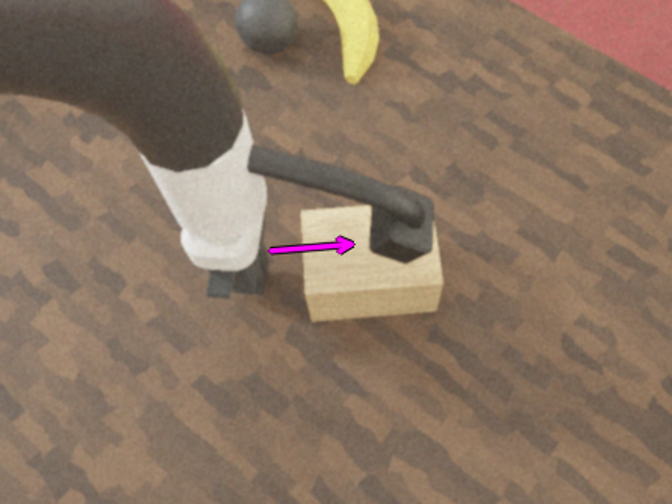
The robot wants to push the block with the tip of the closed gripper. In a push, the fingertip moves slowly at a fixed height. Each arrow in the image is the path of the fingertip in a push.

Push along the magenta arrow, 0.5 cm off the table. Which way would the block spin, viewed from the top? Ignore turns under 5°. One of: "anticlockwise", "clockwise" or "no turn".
clockwise
